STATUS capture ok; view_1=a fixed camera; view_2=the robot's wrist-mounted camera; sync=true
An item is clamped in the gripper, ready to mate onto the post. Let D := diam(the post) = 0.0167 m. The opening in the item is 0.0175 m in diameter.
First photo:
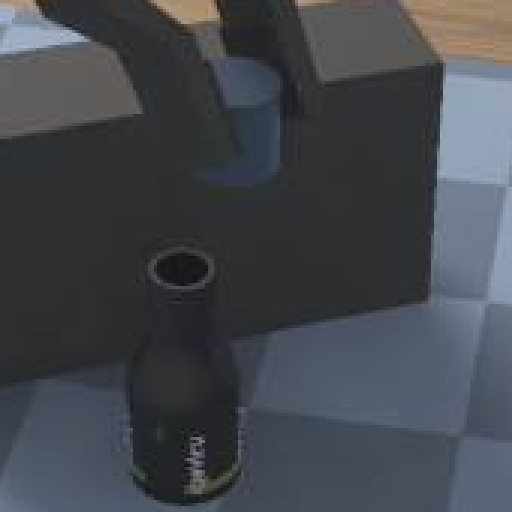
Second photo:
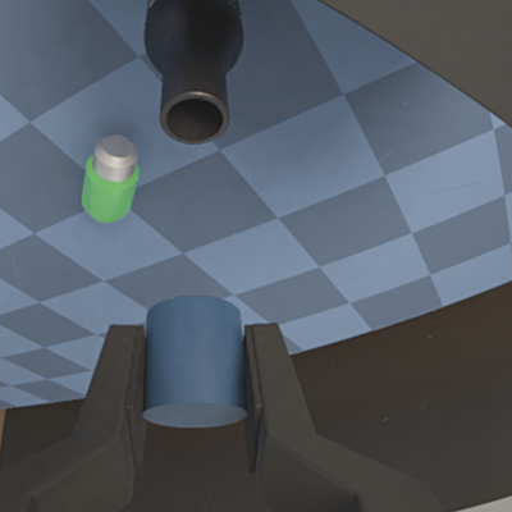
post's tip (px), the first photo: [181, 268]
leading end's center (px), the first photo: [234, 162]
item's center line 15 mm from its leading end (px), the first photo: [235, 108]
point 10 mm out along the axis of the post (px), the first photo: [181, 236]
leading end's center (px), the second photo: [193, 316]
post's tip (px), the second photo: [194, 120]
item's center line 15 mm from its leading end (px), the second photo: [194, 382]
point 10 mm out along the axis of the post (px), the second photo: [194, 150]
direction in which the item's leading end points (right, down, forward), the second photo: [-0.01, -0.73, 0.68]
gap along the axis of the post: 41.4 mm
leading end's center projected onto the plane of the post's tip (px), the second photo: [193, 173]
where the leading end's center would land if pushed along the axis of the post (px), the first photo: [234, 302]

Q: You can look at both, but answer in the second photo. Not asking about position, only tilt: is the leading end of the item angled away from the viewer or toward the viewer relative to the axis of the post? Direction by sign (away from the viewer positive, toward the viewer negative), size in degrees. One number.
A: -1

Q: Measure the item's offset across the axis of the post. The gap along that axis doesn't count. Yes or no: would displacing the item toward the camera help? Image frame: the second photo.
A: Yes

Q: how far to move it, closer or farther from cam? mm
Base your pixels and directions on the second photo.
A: closer, 18.4 mm

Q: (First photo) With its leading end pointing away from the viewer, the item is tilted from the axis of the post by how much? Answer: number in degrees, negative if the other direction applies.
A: 0
